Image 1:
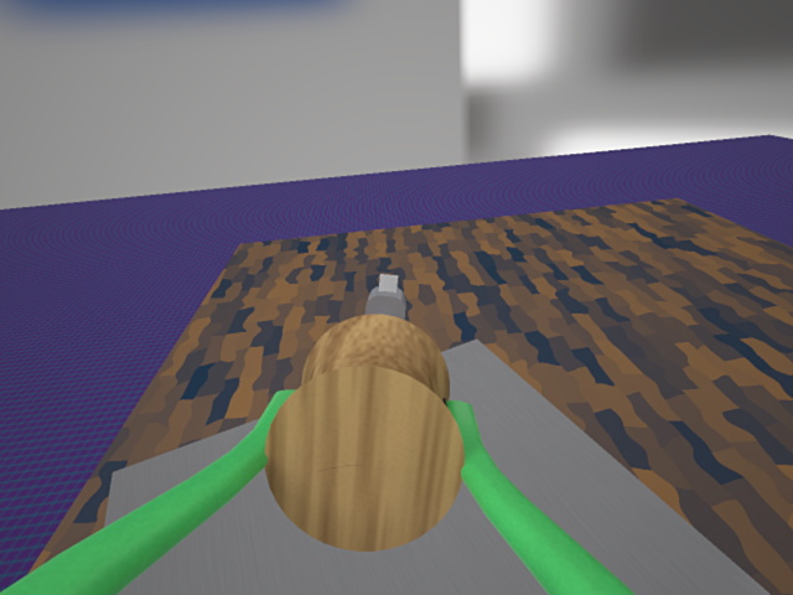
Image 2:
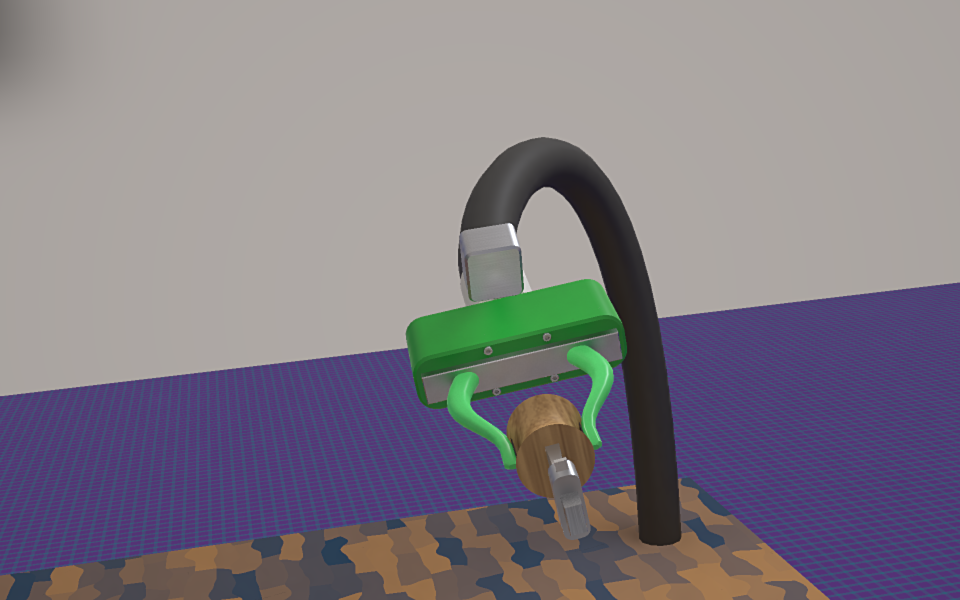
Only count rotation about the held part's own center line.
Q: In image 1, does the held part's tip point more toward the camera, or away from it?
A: away
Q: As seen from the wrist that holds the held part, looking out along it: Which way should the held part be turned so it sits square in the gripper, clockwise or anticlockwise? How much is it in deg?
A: anticlockwise, 2 deg
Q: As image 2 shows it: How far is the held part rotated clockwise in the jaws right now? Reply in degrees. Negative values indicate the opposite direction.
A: -2
